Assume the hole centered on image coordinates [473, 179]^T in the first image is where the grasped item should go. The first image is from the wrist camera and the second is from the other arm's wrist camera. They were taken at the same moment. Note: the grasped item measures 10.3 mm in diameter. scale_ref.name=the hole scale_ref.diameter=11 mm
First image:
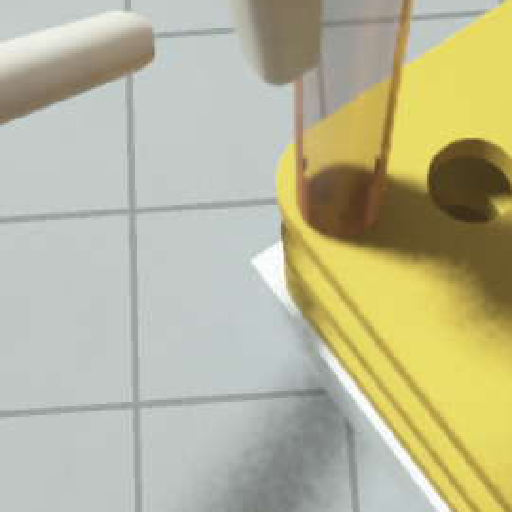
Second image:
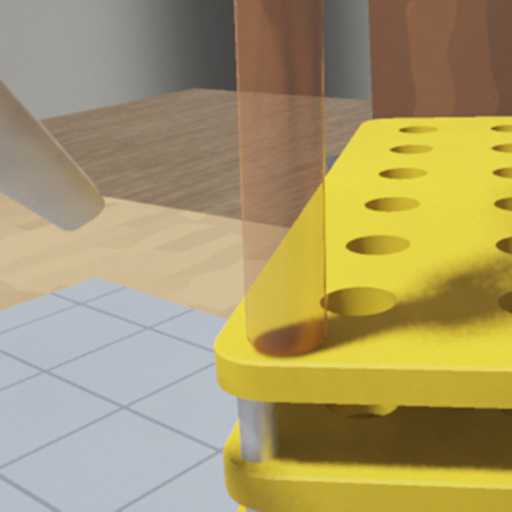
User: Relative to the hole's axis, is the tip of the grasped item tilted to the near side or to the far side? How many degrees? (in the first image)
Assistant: 2 deg to the far side
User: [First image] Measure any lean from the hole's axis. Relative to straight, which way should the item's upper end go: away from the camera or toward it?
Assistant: Its upper end should go away from the camera.
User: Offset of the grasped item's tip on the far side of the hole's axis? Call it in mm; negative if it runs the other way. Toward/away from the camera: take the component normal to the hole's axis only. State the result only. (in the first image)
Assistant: -5
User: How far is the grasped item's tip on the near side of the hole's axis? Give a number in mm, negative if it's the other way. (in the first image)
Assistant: +5
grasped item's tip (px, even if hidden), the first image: (338, 199)
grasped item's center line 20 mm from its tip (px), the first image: (343, 129)
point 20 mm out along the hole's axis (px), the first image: (492, 101)
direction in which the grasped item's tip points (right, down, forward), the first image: [0.00, 0.33, 0.94]
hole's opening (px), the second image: (358, 300)
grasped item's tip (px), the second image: (286, 340)
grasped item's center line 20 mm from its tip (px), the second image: (283, 188)
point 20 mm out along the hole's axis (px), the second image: (352, 163)
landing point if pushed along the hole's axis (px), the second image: (287, 342)
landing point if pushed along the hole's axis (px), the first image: (338, 200)
